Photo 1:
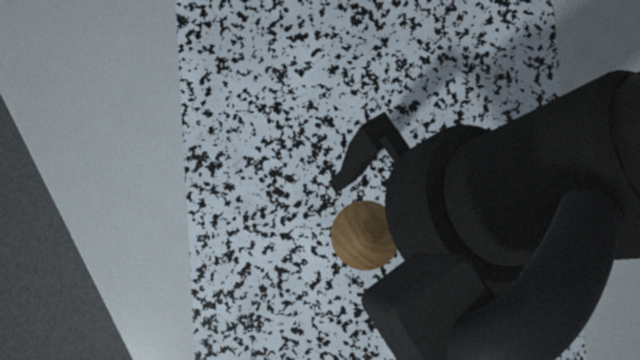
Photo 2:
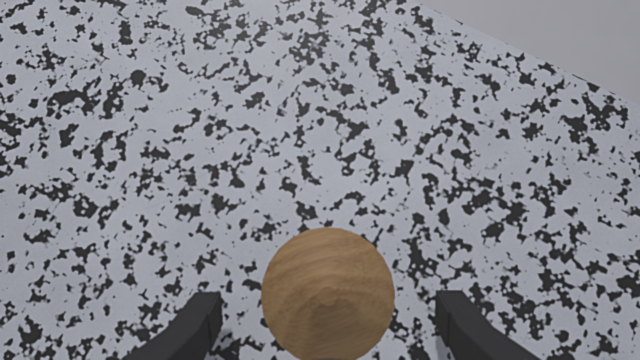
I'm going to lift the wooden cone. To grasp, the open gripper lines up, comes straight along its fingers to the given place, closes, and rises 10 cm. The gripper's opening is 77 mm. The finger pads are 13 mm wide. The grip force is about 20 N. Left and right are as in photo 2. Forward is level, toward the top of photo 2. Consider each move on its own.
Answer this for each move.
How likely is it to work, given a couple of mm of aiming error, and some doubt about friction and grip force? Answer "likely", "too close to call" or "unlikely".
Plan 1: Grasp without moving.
unlikely
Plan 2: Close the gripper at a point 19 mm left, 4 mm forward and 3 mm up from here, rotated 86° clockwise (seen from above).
unlikely
